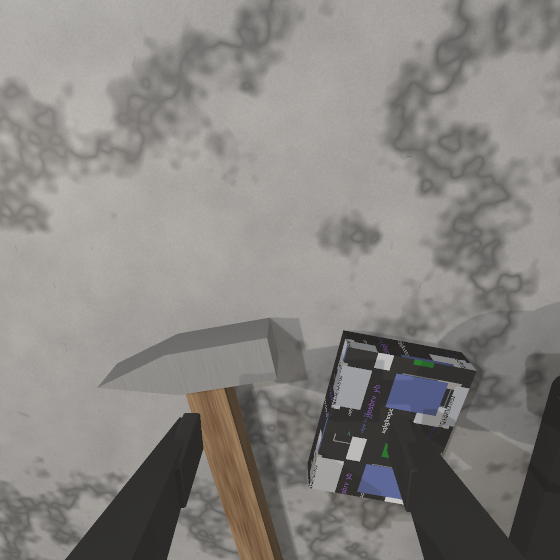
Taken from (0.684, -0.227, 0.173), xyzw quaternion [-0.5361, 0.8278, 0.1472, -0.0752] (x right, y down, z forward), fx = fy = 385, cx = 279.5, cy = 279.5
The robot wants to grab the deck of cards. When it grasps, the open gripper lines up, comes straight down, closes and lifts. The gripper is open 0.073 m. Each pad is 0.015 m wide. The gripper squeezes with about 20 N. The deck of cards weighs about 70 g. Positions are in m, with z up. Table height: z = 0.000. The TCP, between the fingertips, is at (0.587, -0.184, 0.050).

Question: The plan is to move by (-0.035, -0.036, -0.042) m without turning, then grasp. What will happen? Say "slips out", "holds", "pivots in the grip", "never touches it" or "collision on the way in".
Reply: holds
